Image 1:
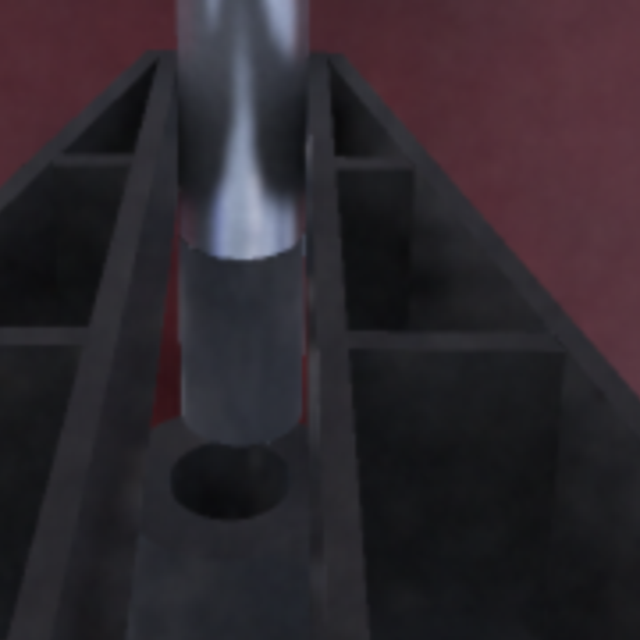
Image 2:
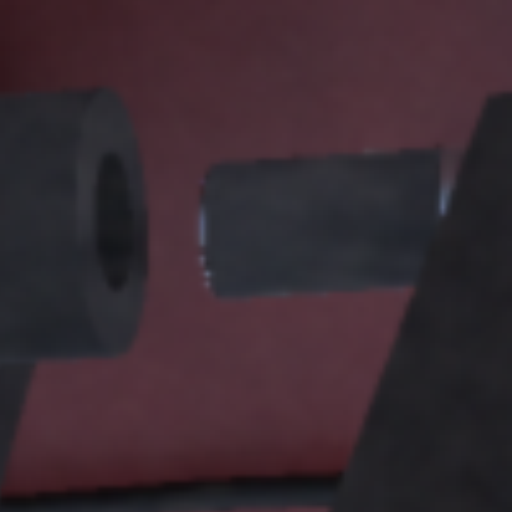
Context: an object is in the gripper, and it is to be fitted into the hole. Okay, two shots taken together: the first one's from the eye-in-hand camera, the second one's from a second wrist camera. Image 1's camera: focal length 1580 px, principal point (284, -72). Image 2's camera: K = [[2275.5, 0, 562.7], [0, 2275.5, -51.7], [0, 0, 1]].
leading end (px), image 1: (241, 411)
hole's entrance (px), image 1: (230, 478)
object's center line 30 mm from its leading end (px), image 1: (242, 96)
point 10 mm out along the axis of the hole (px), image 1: (230, 383)
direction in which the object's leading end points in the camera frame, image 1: [-0.01, 0.95, 0.32]
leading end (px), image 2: (213, 231)
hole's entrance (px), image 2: (114, 221)
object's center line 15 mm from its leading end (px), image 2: (407, 218)
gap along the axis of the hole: 7.7 mm
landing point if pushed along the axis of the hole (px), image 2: (115, 238)
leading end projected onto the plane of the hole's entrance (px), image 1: (241, 485)
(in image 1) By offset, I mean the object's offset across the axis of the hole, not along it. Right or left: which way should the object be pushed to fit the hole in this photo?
It should be pushed to the left.
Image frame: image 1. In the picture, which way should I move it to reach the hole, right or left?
left
